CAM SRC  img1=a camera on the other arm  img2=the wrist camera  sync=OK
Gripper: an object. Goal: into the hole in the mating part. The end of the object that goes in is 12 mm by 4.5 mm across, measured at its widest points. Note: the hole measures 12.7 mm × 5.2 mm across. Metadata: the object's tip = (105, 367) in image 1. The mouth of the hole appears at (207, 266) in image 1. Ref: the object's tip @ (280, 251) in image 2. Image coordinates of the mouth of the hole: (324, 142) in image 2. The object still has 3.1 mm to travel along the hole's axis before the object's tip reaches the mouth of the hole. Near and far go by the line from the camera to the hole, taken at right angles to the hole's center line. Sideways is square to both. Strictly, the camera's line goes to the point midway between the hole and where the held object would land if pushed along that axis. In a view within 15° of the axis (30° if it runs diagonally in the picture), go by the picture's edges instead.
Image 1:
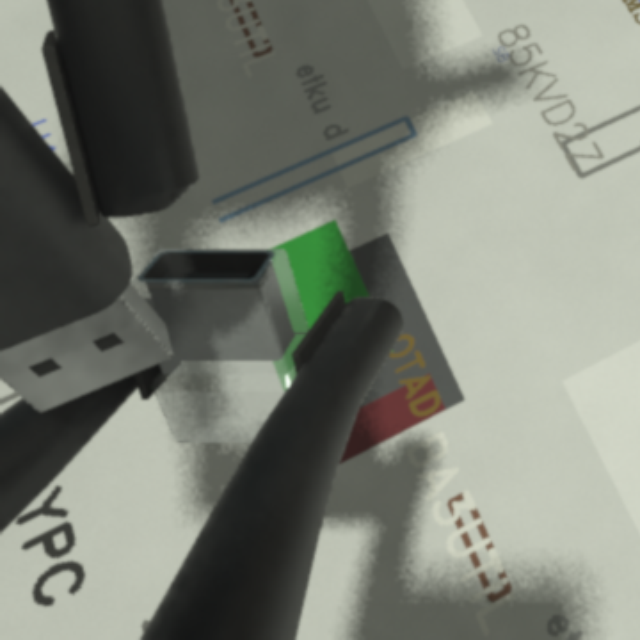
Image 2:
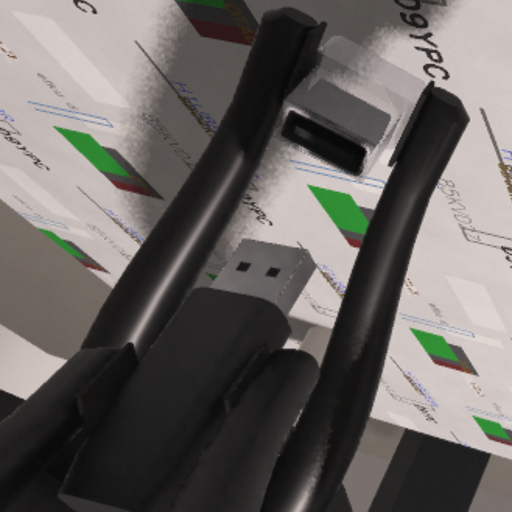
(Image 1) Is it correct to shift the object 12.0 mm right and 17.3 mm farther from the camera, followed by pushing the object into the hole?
No. Swing the object's tail end 11.3 deg right and 15.2 deg farther from the camera, pivoting on its leading end. Roll it 29.8 deg clockwise, as seen from its tail end. Then make that move, and push it straight in.
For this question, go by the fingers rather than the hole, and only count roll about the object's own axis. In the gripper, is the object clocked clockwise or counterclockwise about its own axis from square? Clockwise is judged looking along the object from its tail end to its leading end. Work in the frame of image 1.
counterclockwise
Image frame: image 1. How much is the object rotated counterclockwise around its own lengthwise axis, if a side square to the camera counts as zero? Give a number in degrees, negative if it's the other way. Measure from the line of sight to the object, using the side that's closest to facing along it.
-21.9
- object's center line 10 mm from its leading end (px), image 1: (47, 310)
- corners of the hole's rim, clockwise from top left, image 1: (163, 253), (271, 253), (253, 279), (141, 279)
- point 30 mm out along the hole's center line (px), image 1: (120, 18)
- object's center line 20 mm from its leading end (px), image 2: (216, 351)
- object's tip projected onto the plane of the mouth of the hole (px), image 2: (288, 241)
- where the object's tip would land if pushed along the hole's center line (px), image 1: (115, 391)
